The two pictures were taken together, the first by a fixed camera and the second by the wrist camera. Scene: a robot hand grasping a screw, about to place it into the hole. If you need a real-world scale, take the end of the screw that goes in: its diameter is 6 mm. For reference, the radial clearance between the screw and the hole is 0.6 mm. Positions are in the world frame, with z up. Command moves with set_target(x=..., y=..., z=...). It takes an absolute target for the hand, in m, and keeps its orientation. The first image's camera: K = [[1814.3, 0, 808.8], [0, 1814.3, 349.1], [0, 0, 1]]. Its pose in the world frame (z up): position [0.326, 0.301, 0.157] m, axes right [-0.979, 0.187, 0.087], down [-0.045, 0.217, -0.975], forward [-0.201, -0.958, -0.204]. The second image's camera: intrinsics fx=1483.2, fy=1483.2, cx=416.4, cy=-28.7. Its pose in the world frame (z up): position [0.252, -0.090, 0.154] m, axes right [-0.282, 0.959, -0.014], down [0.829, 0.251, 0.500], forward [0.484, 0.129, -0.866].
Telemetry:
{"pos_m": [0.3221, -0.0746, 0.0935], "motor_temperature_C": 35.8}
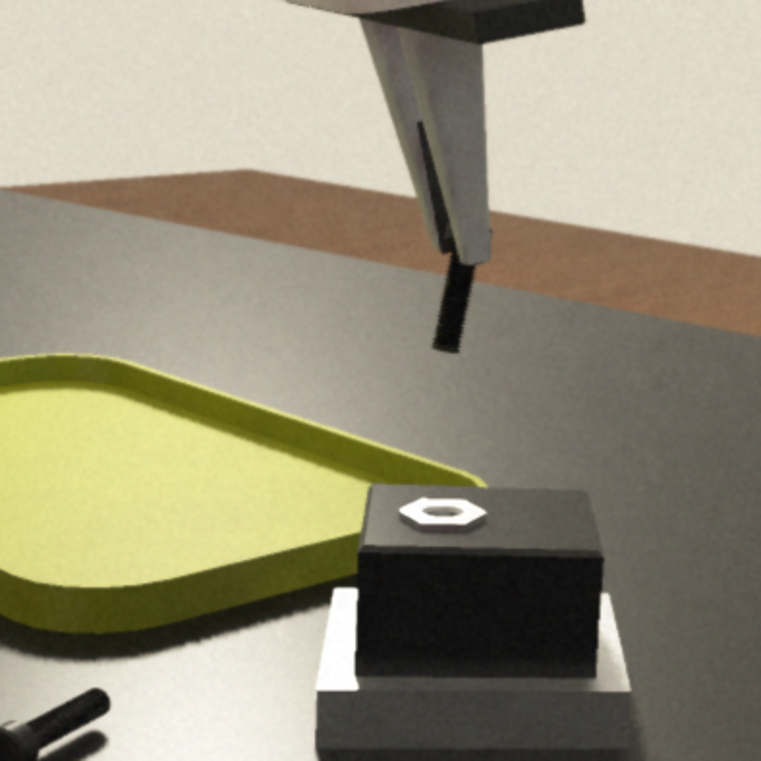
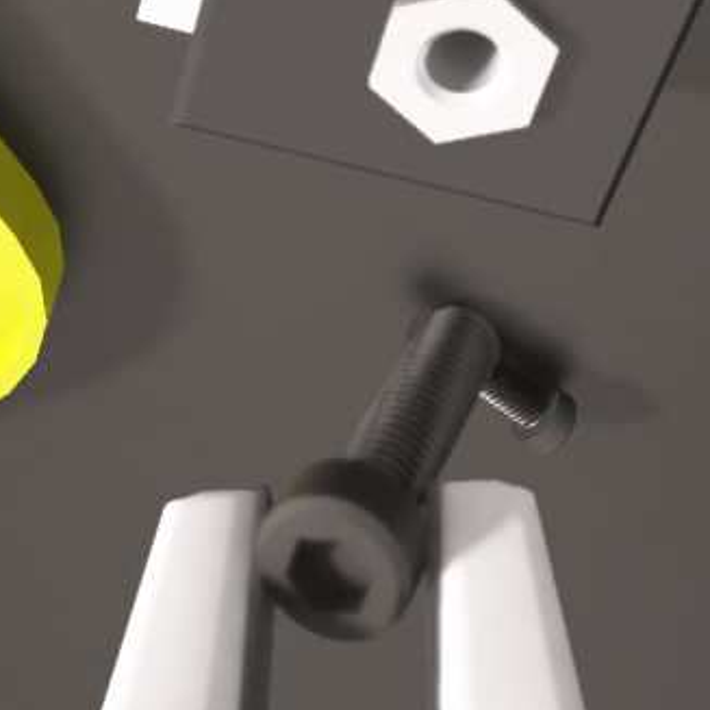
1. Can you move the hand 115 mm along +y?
set_target(x=0.3221, y=0.0404, z=0.0935)
